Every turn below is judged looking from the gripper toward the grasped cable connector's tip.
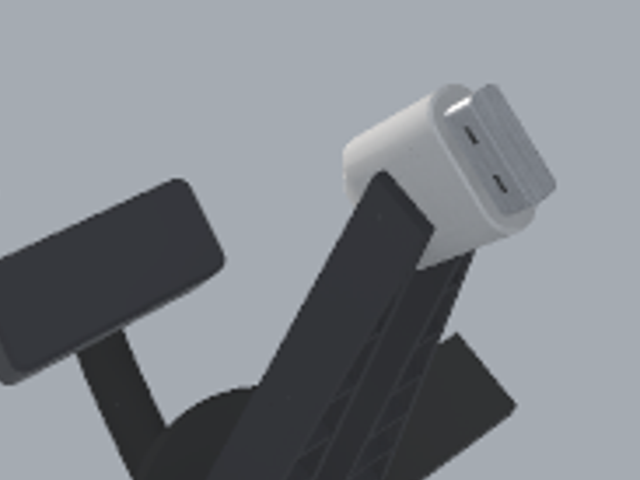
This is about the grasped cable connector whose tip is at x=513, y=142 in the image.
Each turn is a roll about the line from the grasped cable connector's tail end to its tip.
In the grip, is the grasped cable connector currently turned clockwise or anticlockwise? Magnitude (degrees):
Clockwise, 5 degrees
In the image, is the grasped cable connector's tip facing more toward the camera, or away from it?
Toward
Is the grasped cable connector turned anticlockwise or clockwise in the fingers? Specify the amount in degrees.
Clockwise, 5 degrees
